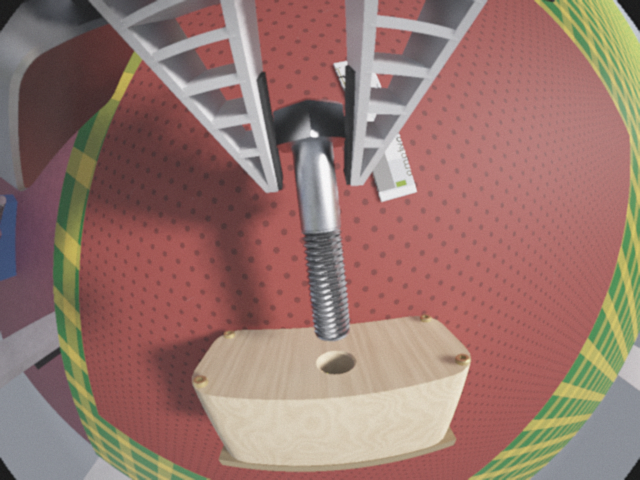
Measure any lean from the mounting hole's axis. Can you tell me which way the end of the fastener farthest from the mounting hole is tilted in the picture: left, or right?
Left
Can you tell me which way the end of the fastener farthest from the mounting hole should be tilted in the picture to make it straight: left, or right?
Right
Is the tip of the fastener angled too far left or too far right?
Too far right
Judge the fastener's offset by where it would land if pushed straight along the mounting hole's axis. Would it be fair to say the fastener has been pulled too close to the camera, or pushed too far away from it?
pushed
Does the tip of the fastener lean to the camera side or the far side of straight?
It leans to the far side, by 2°.
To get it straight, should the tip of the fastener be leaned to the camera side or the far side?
Lean it 2° to the camera side.
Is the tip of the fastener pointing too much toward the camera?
No
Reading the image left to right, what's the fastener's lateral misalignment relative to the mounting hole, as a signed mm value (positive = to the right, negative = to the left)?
-0.7 mm
